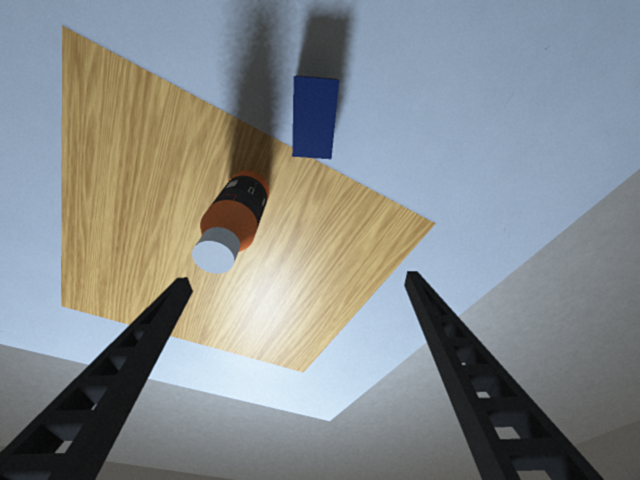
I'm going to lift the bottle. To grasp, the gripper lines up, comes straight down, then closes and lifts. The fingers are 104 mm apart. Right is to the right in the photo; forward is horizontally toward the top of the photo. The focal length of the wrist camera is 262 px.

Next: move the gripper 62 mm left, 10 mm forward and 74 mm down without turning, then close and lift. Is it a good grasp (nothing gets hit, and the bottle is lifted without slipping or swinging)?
No
